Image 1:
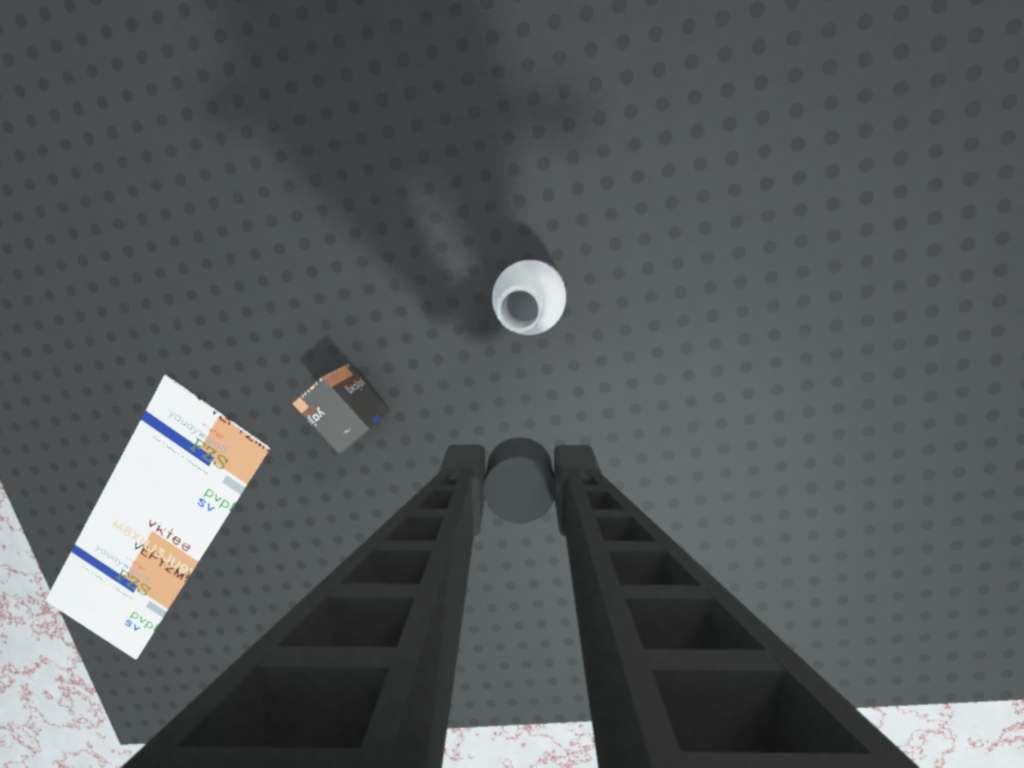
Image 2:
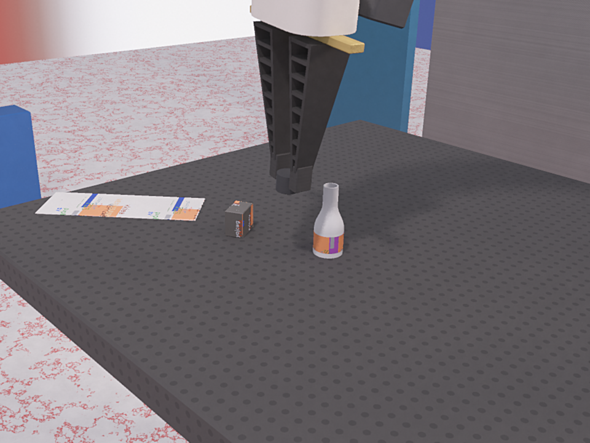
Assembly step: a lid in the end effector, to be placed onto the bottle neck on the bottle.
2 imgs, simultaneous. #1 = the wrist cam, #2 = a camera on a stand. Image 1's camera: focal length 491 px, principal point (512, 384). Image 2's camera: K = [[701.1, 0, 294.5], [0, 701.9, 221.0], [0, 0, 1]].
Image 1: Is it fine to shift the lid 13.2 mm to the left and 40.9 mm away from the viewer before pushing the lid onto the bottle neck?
Not yet. That move goes the wrong way. Swing the lid's tail end 5° to the left, pivoting on its leading end. Shift the lid 13.2 mm to the left and 40.9 mm toward the viewer. Then slide it straight on.
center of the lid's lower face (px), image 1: (519, 467)
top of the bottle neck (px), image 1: (519, 309)
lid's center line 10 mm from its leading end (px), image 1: (519, 483)
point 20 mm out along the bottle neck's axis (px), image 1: (511, 318)
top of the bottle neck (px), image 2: (331, 185)
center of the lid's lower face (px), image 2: (287, 189)
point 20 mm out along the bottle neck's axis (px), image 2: (332, 161)
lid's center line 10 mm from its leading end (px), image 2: (288, 177)
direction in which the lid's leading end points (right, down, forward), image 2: [-0.08, 0.88, 0.46]
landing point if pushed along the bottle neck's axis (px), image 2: (286, 195)
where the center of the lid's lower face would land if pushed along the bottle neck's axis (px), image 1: (520, 460)
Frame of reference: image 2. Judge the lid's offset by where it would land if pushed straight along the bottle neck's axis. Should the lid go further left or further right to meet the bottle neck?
right
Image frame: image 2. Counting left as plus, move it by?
-34.7 mm
